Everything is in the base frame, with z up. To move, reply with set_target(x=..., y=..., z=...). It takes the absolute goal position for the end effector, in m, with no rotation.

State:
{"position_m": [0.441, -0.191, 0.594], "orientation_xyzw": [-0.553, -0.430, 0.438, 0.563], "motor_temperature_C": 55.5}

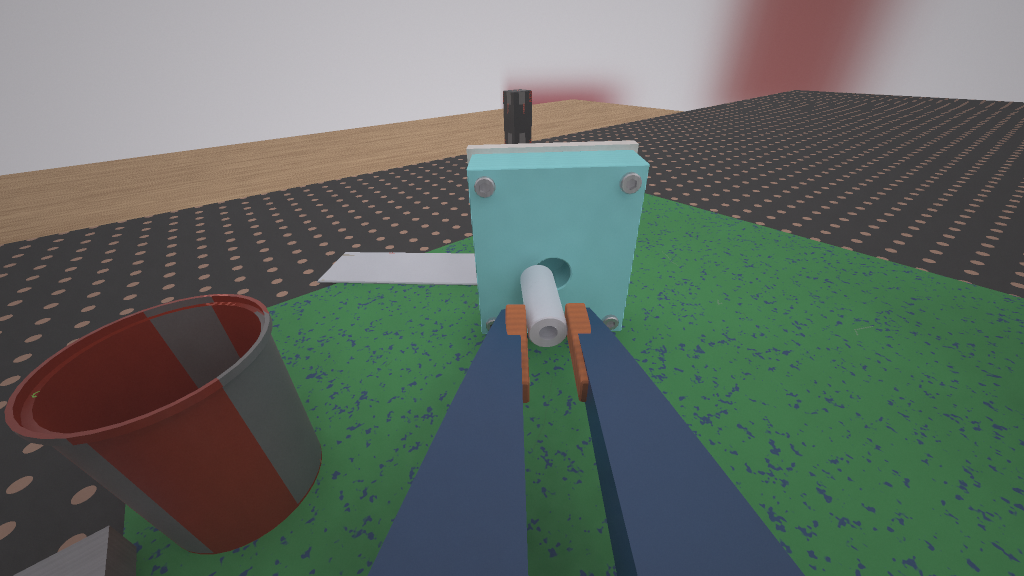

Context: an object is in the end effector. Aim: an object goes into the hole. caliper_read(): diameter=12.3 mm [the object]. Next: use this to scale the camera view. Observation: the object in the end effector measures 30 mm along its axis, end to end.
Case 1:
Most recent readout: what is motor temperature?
55.5 C
